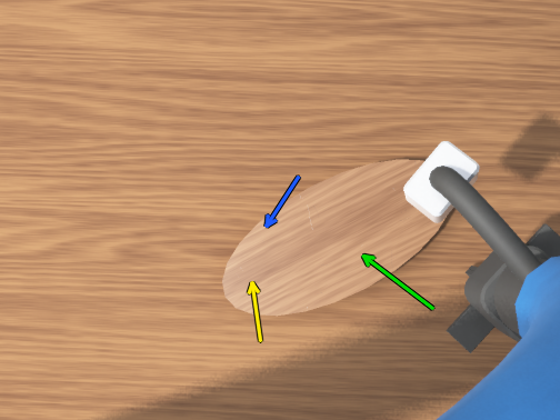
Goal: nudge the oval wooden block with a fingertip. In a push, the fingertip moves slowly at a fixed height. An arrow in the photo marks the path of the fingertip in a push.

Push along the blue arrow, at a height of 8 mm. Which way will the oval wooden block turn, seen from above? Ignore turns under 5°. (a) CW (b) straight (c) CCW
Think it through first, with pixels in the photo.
The push goes from (298, 177) to (266, 225).
In the photo, it goes mostly down.
The center of mass is at (338, 236).
The push's line passes left of the center of mass.
Pushing down, left of the center of mass, turns it counterclockwise.
Answer: c
